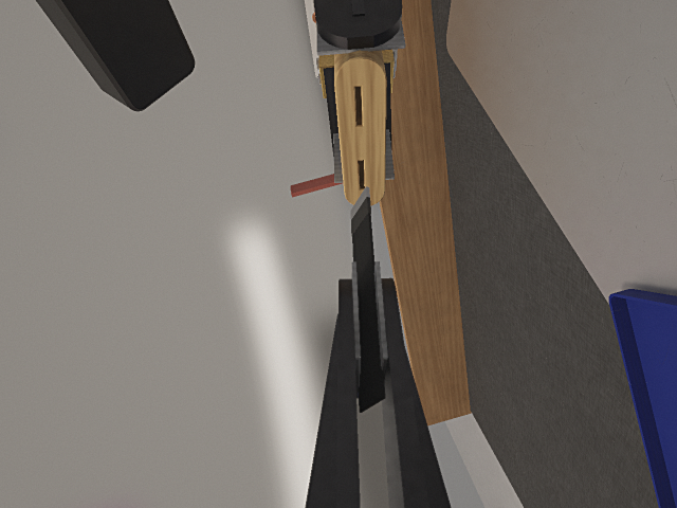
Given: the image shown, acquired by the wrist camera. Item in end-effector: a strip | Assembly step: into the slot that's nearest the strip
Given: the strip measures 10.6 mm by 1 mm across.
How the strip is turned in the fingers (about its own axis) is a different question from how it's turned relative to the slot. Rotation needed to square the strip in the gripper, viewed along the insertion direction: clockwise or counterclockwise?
Counterclockwise

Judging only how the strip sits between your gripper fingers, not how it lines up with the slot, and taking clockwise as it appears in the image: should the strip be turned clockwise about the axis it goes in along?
No

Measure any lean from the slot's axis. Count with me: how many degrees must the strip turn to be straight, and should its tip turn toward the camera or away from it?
2 degrees, away from the camera.

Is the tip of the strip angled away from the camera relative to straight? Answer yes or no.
no

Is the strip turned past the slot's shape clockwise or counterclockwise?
clockwise

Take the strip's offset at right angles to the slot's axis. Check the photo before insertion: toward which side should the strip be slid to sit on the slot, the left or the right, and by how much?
The right, 1.1 mm
